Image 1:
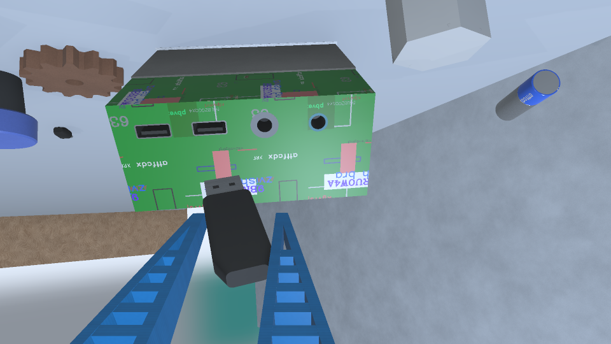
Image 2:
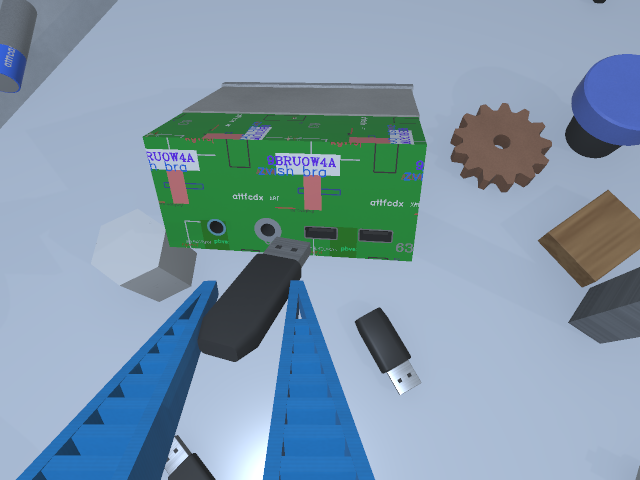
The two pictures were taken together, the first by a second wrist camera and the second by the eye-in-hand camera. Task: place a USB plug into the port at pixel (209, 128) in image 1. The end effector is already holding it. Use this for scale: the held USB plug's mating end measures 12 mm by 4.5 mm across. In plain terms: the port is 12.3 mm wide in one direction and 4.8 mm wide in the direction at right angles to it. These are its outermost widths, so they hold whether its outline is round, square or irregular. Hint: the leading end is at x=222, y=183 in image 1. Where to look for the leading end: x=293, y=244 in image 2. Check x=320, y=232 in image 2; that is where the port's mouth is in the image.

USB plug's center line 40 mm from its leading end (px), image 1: x=243, y=257
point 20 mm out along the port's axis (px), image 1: x=203, y=151
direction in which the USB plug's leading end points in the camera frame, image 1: [-0.31, -0.46, 0.83]
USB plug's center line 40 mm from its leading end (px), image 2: x=232, y=329
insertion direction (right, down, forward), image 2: [0.13, -0.52, 0.84]
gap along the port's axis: 25.3 mm
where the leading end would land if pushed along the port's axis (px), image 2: x=305, y=209
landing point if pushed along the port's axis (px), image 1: x=227, y=150
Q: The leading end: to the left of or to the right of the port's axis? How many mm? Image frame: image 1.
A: right, 8.3 mm
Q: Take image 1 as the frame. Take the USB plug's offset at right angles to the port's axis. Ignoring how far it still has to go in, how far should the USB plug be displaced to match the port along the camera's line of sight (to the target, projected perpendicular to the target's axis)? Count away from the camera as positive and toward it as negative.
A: -7.9 mm
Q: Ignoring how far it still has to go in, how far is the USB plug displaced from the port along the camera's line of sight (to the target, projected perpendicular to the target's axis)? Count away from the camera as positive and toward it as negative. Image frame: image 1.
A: +7.9 mm
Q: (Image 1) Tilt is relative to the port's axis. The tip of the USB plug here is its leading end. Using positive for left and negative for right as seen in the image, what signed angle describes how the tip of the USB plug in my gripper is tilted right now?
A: 10.9°
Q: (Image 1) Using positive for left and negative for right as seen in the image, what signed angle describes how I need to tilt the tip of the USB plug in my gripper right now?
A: -10.9°
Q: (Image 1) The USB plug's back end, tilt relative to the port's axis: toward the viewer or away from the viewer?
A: toward
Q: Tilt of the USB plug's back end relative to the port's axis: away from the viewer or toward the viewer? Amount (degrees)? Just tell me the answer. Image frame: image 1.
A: toward, 4.6 degrees
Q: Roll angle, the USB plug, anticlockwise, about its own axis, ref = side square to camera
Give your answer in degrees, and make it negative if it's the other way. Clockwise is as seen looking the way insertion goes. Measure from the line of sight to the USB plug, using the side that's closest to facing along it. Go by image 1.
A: -6.4
